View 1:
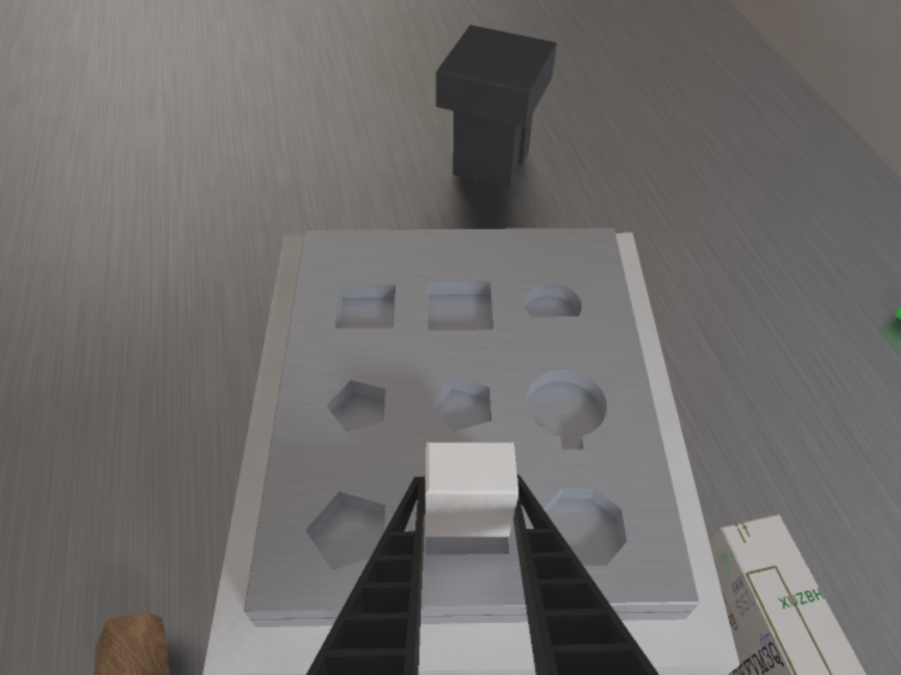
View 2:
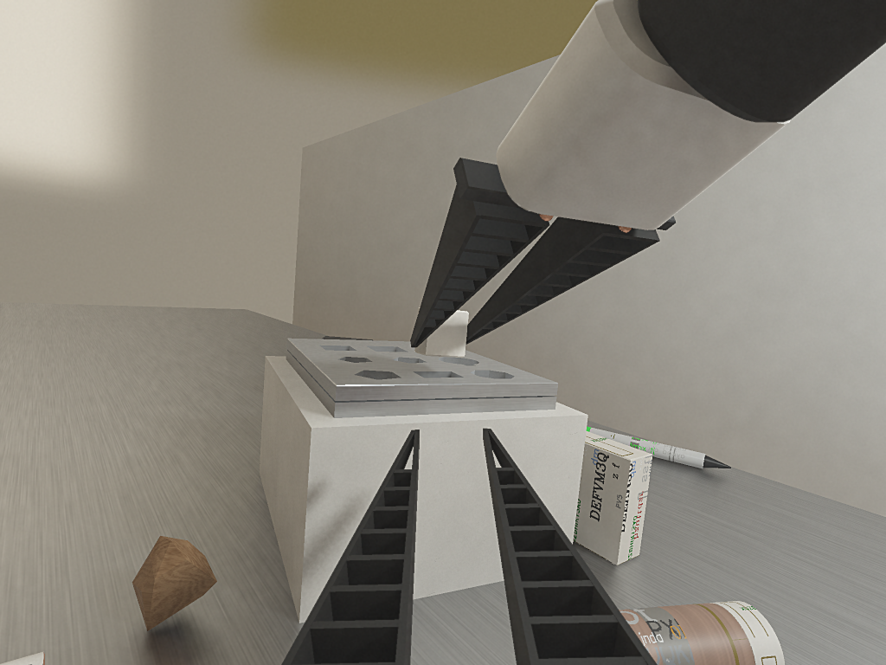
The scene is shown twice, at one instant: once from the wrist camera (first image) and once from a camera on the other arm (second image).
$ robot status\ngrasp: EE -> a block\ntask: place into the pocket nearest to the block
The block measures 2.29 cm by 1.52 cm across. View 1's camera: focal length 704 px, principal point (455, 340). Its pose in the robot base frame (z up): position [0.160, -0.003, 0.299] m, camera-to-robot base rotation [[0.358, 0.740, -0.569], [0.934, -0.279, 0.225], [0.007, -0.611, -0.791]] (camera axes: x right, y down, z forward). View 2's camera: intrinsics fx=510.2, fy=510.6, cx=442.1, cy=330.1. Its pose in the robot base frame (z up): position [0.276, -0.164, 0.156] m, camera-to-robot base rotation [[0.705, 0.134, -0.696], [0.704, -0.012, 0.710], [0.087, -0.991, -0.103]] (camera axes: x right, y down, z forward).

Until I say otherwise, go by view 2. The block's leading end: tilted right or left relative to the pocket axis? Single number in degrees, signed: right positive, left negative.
-0.4
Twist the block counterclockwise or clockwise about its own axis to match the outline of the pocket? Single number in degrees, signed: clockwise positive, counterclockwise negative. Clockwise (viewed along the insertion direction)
0.0
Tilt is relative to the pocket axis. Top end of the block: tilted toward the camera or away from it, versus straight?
Away
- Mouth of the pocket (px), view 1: (466, 527)
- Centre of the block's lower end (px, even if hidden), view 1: (466, 512)
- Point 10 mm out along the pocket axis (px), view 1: (467, 513)
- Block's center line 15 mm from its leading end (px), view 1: (469, 485)
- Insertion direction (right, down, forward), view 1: [-0.01, 0.61, 0.79]
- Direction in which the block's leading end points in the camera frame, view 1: [-0.04, 0.65, 0.76]
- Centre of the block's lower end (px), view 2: (439, 355)
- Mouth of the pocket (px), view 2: (438, 374)
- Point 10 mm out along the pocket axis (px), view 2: (439, 356)
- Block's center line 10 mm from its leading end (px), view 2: (441, 336)
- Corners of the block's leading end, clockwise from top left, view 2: (416, 352), (451, 354), (462, 357), (426, 355)
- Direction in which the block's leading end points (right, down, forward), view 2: [-0.09, 0.99, 0.04]
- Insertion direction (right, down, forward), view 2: [-0.09, 0.99, 0.10]
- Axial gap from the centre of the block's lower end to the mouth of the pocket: 10.6 mm
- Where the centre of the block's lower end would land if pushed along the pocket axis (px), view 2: (437, 374)
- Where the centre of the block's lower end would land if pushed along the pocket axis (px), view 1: (465, 527)
